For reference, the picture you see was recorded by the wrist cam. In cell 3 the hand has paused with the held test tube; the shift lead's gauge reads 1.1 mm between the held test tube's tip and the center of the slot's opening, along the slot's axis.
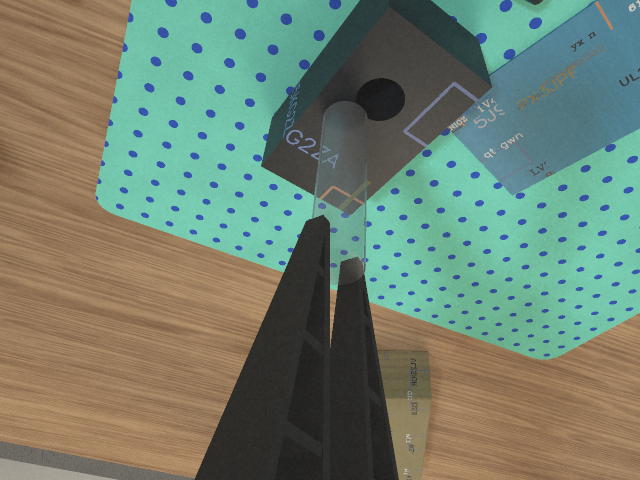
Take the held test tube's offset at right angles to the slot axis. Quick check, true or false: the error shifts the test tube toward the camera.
False
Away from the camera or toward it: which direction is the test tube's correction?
Toward the camera.
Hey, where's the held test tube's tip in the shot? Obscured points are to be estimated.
[345, 118]
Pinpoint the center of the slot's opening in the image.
[380, 100]
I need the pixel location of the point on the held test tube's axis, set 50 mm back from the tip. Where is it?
[337, 242]
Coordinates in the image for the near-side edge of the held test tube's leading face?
[345, 101]
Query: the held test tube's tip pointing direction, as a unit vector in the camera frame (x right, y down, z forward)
[0.07, -0.75, 0.66]
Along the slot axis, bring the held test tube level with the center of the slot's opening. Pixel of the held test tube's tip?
[345, 116]
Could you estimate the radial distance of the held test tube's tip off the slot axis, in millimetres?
11.6 mm
